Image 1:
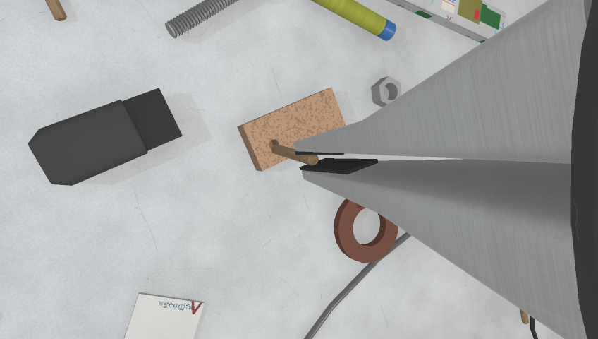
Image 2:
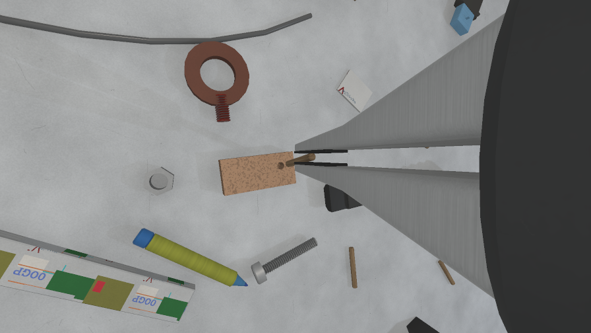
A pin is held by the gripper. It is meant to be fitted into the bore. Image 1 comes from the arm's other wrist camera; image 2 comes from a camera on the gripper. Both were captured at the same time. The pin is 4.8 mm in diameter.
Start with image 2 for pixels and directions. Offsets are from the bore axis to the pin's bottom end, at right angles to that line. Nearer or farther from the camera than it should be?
farther
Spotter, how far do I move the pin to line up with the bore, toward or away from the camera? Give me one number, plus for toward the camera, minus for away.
+2.7 mm
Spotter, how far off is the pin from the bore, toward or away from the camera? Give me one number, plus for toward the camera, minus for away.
-2.7 mm
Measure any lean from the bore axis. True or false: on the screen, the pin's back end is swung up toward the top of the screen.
True
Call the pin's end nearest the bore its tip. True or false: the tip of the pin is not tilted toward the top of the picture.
True
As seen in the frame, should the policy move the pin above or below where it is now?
Below
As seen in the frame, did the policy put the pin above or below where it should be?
Above
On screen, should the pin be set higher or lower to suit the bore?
lower
